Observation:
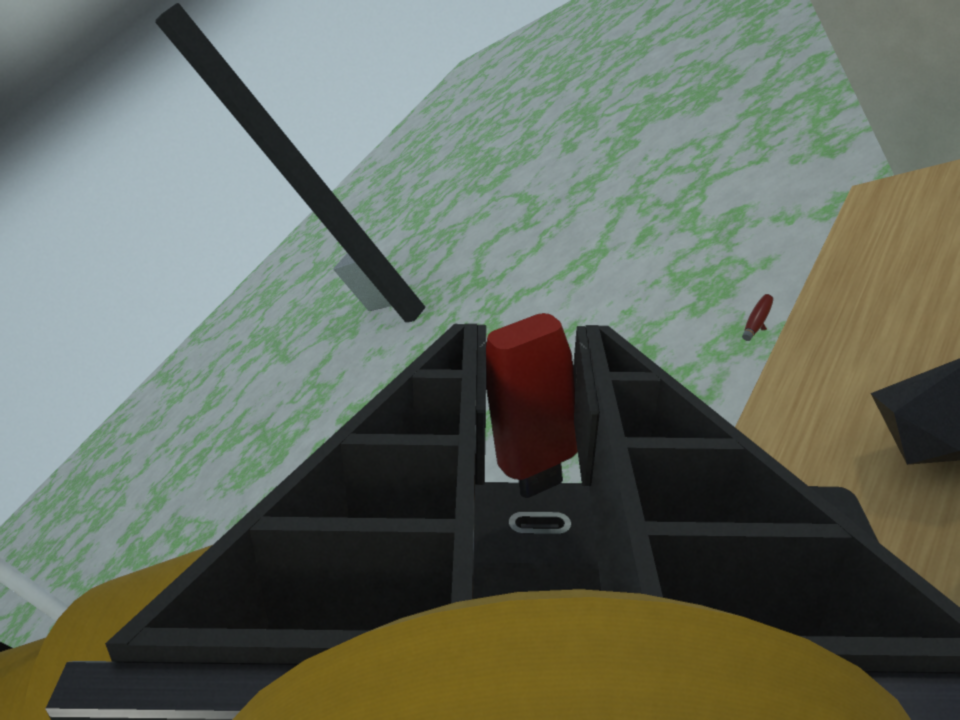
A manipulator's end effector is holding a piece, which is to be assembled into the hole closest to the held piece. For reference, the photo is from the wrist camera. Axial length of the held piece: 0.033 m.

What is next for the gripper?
Swing the piece's tail end 8° right, pivoting on its tip. Turn it 27° clockwise, as seen from its tail end. Move the piece 2.4 mm towards the camera. Then guide it straight in.

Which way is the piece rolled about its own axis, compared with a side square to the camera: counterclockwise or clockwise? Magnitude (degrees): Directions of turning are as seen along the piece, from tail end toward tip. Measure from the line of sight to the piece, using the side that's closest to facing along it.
Counterclockwise, 26°

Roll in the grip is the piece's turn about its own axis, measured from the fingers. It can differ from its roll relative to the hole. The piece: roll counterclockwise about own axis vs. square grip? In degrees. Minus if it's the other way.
27
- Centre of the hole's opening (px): [539, 522]
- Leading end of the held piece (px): [541, 487]
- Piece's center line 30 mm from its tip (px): [526, 345]
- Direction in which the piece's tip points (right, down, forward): [0.12, 0.82, 0.56]
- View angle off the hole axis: 45°
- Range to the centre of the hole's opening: 15.8 cm
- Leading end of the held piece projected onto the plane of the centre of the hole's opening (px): [540, 513]
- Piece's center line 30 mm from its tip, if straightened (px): [551, 345]
